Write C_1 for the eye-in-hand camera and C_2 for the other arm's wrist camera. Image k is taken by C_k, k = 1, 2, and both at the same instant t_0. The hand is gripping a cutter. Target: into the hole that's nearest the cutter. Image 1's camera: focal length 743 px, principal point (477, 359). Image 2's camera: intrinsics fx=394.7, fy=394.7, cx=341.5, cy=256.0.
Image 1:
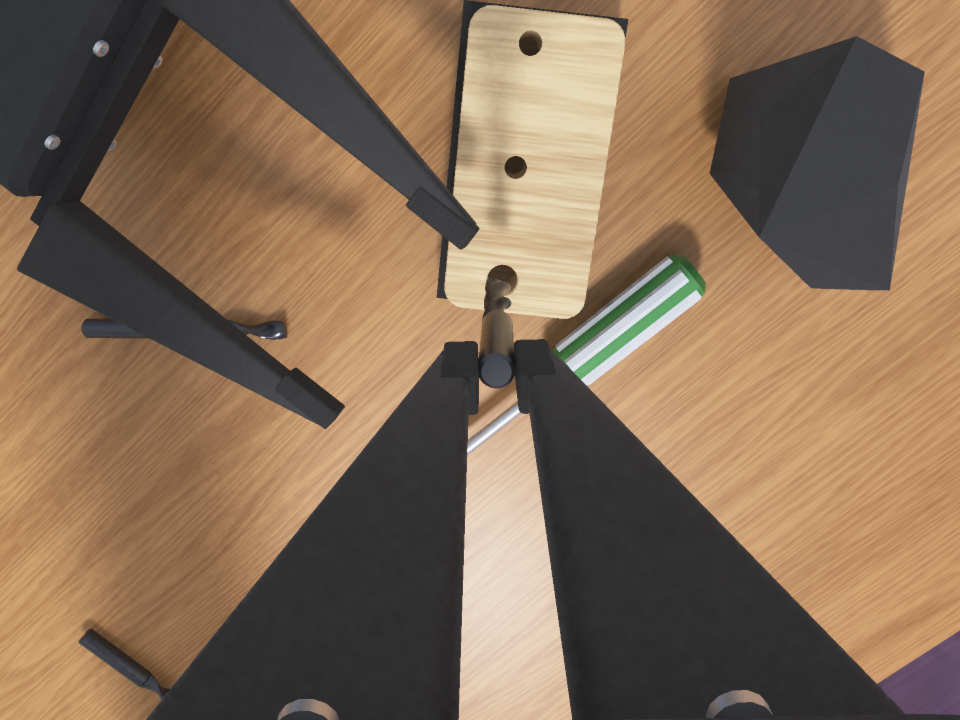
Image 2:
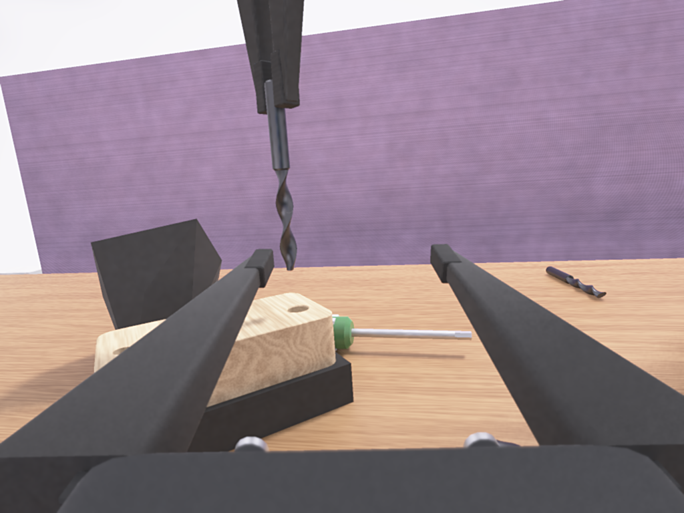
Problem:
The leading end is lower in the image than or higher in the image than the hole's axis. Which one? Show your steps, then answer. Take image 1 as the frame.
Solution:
Leading end at (497, 285), hole at (502, 280)
Gap along the axis ≈ 22.1 mm
Pushed straight in, it lands at (497, 271)
Its miss has a component of 8.2 px up in the image
Scale that way ≈ 2.7 px/mm
Offset = 8.2 / 2.7 = 3.0 mm
Answer: Higher

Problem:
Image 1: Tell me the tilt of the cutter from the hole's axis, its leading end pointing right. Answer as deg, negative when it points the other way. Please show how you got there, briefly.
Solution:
Leading end at (497, 285)
50 mm back along its center line: (497, 326)
If it were straight, that would be at (499, 326)
The difference has a component of 2.3 px left
At about 3.68 px/mm, that's 2.3 / 3.68 = 0.6 mm
Its rear end leans asin(0.6 / 50) = 1° that way, so its leading end points right
Answer: 1
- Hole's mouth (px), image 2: (297, 308)
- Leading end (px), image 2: (290, 268)
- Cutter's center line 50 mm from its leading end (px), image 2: (281, 166)
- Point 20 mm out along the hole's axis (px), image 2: (294, 271)
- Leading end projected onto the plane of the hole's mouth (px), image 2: (294, 310)

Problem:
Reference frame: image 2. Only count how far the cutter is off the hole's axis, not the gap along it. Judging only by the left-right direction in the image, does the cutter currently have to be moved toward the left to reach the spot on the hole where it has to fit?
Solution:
No

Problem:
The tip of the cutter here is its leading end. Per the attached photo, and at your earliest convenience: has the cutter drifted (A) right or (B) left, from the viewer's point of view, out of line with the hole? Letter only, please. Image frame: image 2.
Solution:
B
